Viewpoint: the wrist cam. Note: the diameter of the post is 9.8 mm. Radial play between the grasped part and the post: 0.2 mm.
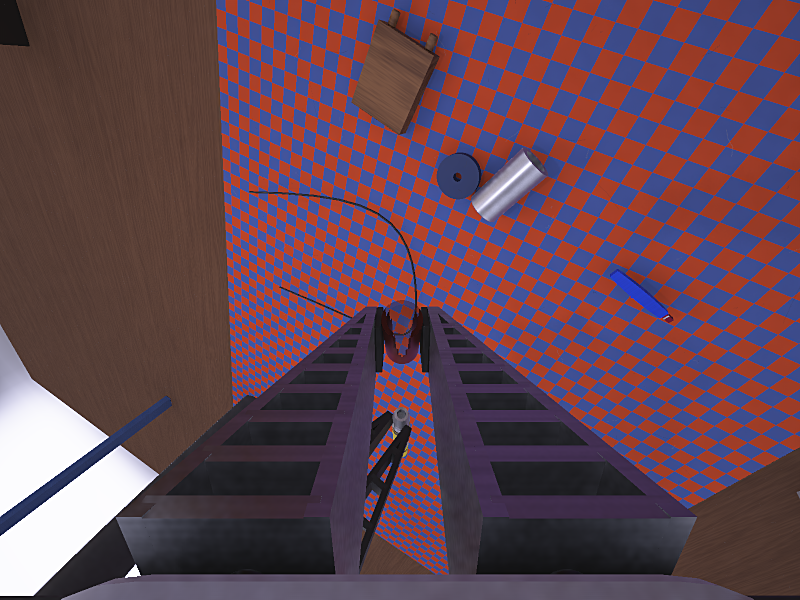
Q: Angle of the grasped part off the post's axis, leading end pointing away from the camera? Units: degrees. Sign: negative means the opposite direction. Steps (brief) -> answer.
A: Leading end at x=402, y=347
30 mm back along its center line: x=402, y=322
If it were straight, that would be at x=402, y=310
The difference has a component of 11.1 px toward the camera
At about 2.66 px/mm, that's 11.1 / 2.66 = 4.2 mm
Its back end leans asin(4.2 / 30) = 8° that way, so its leading end points away from the camera
So: 8
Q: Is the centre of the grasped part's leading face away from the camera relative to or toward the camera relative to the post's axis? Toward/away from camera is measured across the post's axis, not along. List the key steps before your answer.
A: Leading end at x=402, y=347, post at x=401, y=414
Gap along the axis ≈ 63.3 mm
Pushed straight on, it lands at x=401, y=394
Its miss has a component of 19.5 px away from the camera
Scale that way ≈ 1.84 px/mm
Offset = 19.5 / 1.84 = 10.6 mm
So: away
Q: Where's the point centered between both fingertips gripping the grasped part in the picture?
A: x=402, y=328
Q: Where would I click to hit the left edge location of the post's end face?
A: x=394, y=414
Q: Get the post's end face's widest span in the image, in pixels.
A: 14 px
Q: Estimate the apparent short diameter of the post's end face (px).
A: 14 px
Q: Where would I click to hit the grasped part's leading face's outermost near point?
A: x=401, y=364
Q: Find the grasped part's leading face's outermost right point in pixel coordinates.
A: x=418, y=348
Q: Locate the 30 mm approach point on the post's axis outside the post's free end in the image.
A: x=401, y=398
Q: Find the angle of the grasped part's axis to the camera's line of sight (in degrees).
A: 16°
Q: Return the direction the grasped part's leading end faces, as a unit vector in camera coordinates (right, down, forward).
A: [0.00, 0.40, 0.92]
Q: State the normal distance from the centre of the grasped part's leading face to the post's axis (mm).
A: 10.6 mm
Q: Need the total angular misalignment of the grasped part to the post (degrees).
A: 8°
